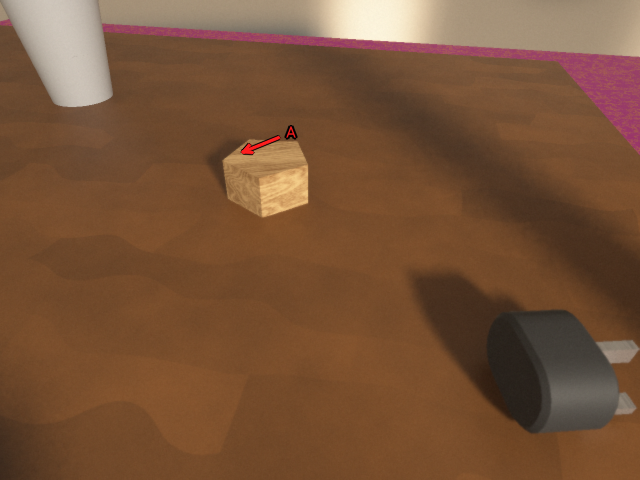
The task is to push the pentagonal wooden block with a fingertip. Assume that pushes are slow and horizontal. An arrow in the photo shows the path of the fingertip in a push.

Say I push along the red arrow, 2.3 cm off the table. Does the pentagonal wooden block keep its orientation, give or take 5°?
No
